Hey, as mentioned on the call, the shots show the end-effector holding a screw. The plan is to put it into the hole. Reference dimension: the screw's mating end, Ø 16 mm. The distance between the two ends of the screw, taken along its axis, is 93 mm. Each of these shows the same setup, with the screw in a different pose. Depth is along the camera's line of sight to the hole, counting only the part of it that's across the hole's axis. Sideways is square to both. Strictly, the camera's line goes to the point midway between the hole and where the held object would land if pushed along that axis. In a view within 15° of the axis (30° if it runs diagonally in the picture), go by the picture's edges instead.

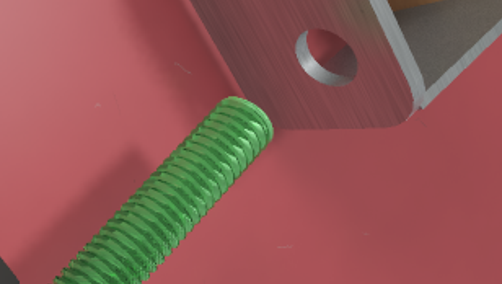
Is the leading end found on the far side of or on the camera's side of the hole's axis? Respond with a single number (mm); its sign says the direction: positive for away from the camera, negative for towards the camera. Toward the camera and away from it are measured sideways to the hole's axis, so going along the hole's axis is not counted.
3.0
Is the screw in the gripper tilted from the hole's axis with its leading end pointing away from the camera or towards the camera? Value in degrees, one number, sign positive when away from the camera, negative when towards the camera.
3.2
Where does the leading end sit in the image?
(245, 120)
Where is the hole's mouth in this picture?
(325, 58)
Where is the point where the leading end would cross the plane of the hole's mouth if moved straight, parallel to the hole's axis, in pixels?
(314, 59)
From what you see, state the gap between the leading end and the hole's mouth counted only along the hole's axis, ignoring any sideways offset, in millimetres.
25.4 mm

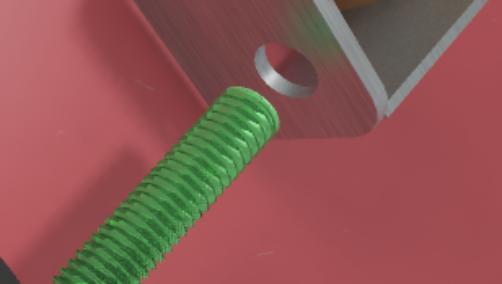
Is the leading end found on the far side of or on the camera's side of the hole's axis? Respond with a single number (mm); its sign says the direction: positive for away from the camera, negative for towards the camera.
0.2
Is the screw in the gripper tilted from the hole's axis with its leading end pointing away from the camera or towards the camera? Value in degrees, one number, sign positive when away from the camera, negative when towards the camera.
-0.1
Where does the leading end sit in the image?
(251, 110)
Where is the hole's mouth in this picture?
(285, 71)
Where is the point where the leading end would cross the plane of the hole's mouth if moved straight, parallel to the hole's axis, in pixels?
(285, 72)
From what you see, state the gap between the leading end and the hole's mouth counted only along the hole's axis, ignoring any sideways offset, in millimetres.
13.5 mm

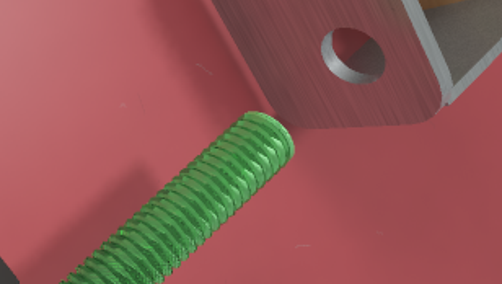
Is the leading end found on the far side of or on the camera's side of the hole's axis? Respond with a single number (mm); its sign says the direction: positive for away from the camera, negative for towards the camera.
0.0
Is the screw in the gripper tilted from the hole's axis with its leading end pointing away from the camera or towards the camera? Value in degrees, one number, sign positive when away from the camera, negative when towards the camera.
0.0
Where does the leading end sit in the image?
(267, 136)
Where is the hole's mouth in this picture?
(352, 56)
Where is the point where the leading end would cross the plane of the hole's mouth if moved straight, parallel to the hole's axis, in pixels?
(352, 56)
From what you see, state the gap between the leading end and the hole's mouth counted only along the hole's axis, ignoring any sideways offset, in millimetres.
32.7 mm

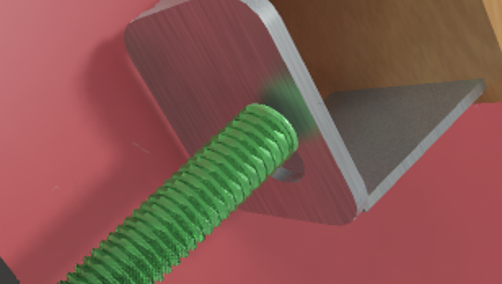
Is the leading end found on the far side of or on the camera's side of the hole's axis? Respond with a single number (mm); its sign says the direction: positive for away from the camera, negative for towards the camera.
-11.4
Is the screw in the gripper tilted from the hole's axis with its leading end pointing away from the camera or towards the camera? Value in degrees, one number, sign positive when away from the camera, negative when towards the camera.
-2.6
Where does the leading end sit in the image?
(270, 128)
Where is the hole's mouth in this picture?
(274, 157)
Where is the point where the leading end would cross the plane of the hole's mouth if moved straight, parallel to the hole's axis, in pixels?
(277, 122)
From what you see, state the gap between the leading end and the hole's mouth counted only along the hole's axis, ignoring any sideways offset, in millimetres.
2.5 mm

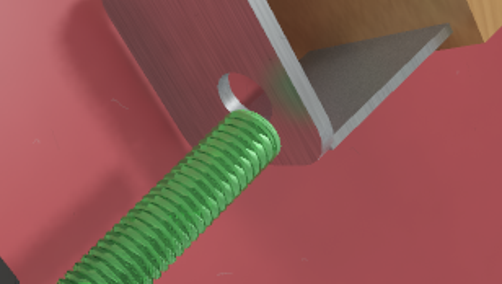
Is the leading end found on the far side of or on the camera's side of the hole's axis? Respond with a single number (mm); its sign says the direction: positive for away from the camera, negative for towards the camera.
-4.5
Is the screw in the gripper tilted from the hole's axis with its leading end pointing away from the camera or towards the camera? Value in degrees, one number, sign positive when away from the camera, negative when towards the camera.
2.7
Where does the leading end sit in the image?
(253, 133)
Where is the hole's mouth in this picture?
(244, 99)
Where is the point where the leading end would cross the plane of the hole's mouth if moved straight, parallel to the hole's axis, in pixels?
(274, 114)
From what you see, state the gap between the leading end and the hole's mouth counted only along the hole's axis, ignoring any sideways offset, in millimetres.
8.0 mm

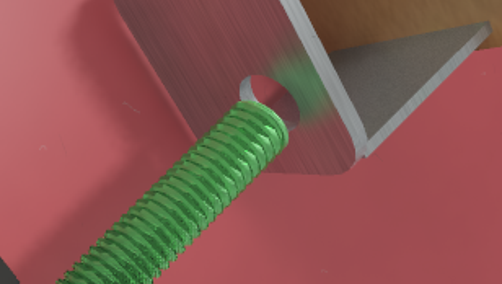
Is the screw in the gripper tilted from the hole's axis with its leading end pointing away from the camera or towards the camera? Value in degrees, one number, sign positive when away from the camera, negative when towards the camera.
-1.4
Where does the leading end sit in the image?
(260, 124)
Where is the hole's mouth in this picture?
(268, 104)
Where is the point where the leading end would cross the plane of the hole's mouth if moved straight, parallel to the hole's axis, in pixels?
(274, 111)
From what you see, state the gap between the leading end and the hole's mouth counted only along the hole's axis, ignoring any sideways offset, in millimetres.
5.1 mm

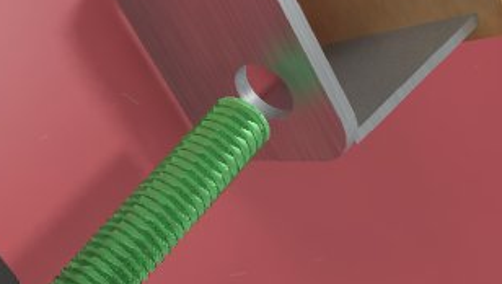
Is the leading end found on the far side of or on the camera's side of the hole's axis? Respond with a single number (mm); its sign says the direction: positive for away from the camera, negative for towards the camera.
1.2
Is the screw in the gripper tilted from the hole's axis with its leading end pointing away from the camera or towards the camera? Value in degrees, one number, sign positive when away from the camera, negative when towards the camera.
2.3
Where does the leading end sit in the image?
(242, 120)
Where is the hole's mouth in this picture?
(263, 92)
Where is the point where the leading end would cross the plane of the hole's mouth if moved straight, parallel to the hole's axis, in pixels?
(265, 99)
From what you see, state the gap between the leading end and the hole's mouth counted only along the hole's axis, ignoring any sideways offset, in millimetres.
8.7 mm

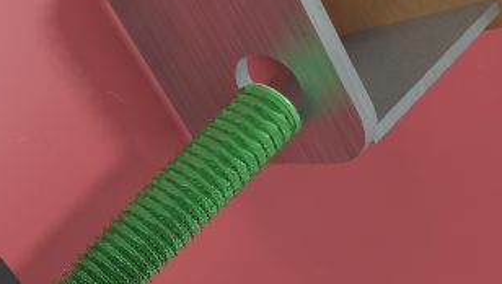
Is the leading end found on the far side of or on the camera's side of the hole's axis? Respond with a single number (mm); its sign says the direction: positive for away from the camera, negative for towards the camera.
2.2
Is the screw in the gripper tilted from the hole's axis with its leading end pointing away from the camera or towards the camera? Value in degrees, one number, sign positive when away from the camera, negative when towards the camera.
-10.5
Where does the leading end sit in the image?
(271, 107)
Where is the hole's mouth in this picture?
(267, 86)
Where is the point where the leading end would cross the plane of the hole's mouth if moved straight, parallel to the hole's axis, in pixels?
(276, 103)
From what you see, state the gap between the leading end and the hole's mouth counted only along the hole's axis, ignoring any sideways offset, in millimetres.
1.5 mm
